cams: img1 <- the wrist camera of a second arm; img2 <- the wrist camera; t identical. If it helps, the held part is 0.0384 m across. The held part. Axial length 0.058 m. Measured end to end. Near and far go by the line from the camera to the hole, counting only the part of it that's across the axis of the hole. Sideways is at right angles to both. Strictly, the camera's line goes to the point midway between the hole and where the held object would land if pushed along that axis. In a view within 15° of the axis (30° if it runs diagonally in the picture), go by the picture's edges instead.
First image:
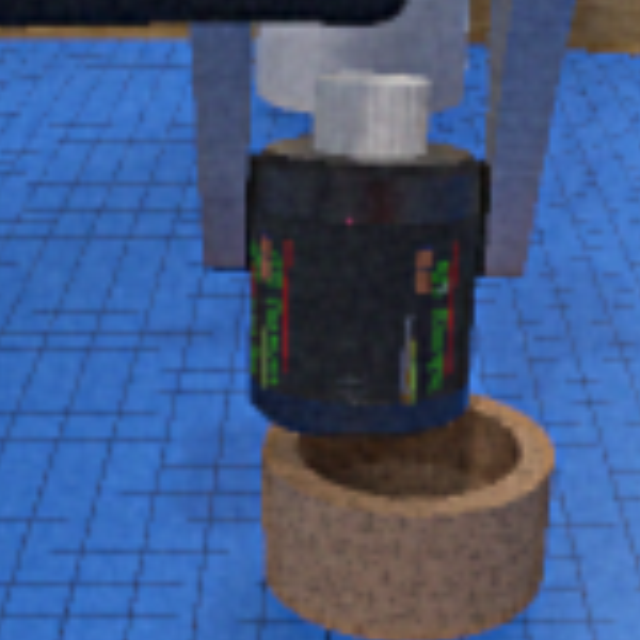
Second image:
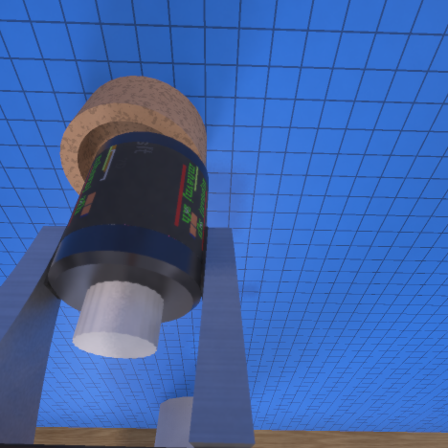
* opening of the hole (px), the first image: (408,445)
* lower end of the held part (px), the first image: (357,410)
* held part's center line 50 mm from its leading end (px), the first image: (370,125)
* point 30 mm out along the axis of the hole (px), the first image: (416,290)
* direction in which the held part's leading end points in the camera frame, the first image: [-0.07, 0.91, 0.42]
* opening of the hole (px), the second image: (134,172)
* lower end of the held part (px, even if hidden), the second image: (153,175)
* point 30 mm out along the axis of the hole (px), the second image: (114,227)
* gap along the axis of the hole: 9.4 mm
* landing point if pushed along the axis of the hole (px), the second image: (157,160)
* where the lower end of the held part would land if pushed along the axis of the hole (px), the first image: (356,457)
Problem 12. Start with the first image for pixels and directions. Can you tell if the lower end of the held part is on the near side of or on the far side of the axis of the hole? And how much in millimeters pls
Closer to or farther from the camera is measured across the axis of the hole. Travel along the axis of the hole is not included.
near side, 5.8 mm
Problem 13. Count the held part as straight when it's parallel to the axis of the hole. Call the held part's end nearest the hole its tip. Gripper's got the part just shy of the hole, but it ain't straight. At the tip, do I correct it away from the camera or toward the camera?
Away
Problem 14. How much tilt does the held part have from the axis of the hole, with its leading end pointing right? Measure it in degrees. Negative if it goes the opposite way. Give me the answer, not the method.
0
